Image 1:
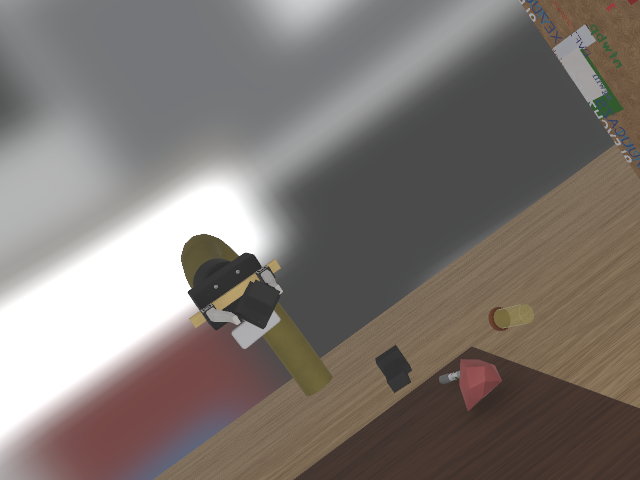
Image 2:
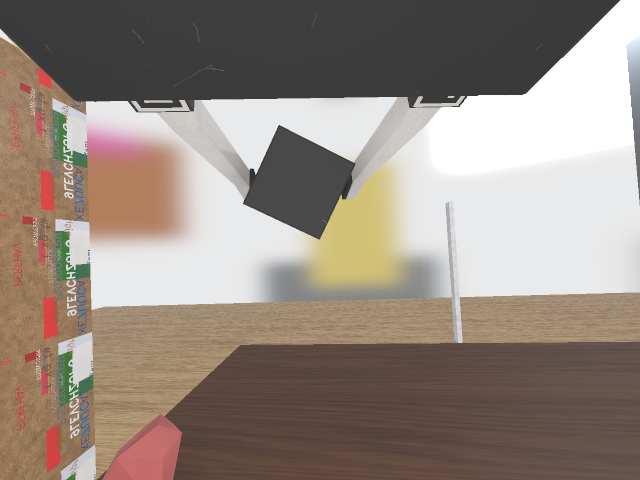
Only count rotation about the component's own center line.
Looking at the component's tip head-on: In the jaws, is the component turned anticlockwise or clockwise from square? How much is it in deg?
anticlockwise, 27.9°

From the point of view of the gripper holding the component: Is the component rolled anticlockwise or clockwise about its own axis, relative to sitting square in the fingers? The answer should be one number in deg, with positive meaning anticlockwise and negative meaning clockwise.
-27.9

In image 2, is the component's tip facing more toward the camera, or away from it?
away
